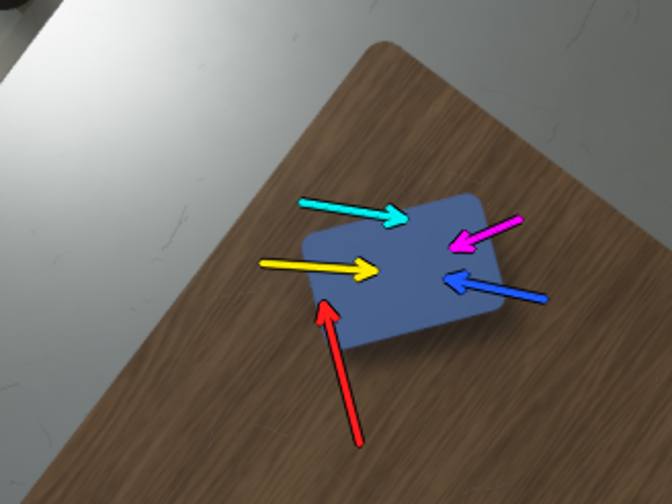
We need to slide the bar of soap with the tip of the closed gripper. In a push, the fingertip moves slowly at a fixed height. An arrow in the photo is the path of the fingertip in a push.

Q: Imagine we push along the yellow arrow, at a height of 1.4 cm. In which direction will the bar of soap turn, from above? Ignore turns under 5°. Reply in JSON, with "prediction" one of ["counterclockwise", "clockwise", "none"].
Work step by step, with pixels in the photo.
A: The push goes from [262, 263] to [374, 270].
In the photo, it goes mostly right.
The center of mass is at [400, 271].
The push's line passes through the center of mass.
Pushing right, through the center of mass, slides it with almost no turn.
Answer: {"prediction": "none"}
